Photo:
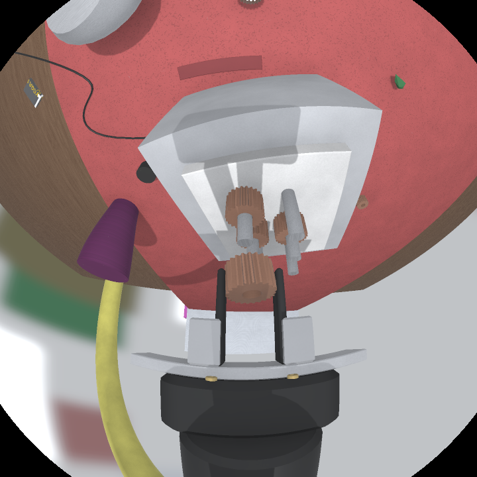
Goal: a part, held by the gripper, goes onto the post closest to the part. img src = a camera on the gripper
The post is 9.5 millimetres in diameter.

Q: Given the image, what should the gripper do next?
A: Tilt the part's rear end 5 deg left and 10 deg away from the camera, pivoting on its leading end. Move the part 2 mm left and 2 mm away from the camera. Then push it straight on.
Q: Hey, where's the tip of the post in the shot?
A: (245, 243)
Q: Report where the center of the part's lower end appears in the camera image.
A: (248, 266)
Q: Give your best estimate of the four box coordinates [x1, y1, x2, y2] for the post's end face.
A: [237, 238, 253, 246]
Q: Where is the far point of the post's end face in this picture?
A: (245, 246)
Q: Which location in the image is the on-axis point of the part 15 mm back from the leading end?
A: (251, 291)
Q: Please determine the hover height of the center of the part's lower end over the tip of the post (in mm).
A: 16 mm
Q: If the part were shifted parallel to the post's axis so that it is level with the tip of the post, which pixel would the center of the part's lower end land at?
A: (248, 241)
